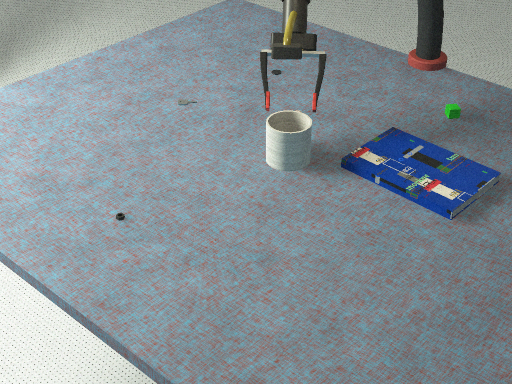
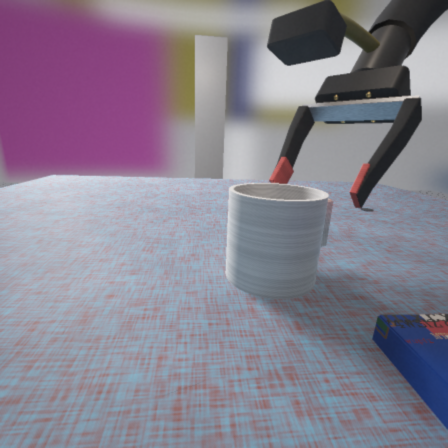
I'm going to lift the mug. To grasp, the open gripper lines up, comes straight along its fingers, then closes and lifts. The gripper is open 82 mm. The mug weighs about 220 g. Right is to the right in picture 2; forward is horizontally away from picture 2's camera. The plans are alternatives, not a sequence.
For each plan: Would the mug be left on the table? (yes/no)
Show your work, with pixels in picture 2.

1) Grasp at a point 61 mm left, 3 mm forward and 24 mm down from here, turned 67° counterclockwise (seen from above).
Open fingertips: [213, 215] and [283, 210]
Their height above the table: 50 mm
Way in: clear.
The fingers overlap it by 9 mm from their tips.
They meet a corner or a slope.
That's too steep for friction to hold.
Answer: yes

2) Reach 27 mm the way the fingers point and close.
Open fingertips: [266, 207] and [339, 225]
Their height above the table: 53 mm
Way in: clear.
The fingers overlap it by 30 mm from their tips.
Width at the pads: 48 mm
Once gripped, the pads press on it head-on.
Weight: about 220 g
Center of mass: [277, 240]
The pads can hold that.
Answer: no
